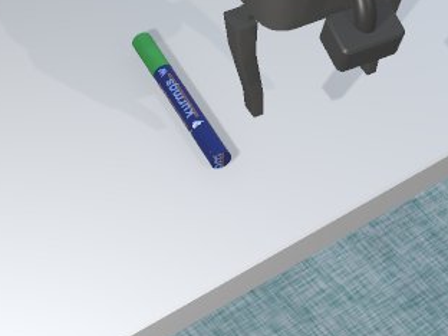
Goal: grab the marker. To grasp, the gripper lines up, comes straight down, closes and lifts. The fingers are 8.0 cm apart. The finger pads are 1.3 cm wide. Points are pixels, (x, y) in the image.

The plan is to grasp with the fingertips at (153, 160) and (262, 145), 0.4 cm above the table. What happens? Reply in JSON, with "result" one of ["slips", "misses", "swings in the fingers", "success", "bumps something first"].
{"result": "success"}
